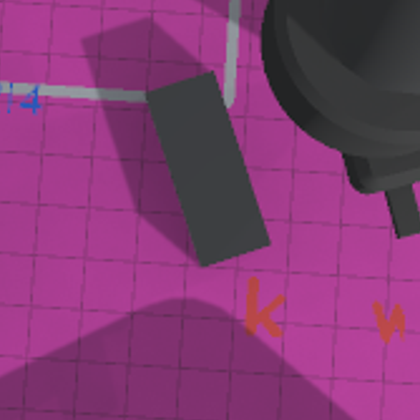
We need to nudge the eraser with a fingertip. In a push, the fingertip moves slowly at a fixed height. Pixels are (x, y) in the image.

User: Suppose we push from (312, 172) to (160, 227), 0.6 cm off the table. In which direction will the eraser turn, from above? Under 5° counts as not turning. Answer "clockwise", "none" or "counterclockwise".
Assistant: clockwise
